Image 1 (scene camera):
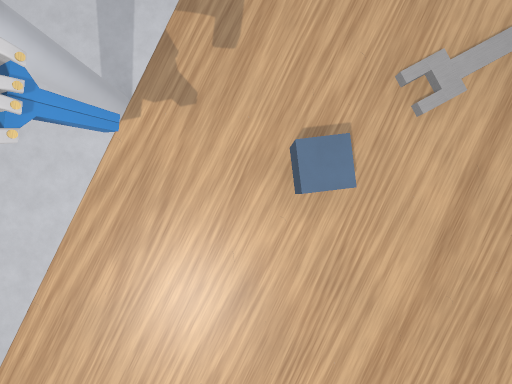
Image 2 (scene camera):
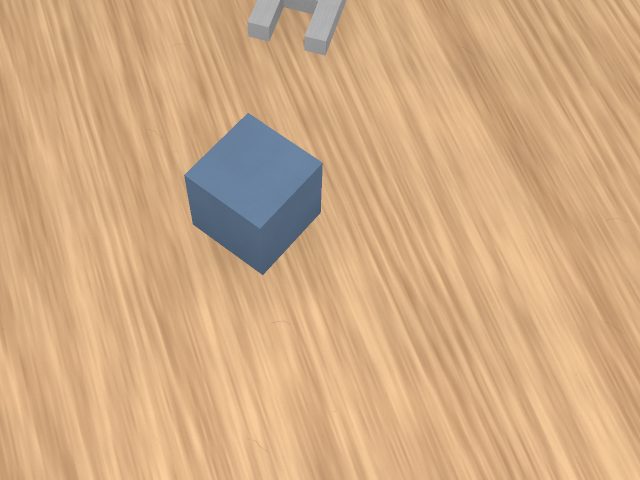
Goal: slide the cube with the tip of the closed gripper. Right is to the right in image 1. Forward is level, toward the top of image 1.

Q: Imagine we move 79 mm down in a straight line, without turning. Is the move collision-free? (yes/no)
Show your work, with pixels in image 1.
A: Path of the gripper's tip: (112, 123) to (150, 143)
Height above the table: 124 mm to 45 mm
Nothing is in the way.
Answer: yes
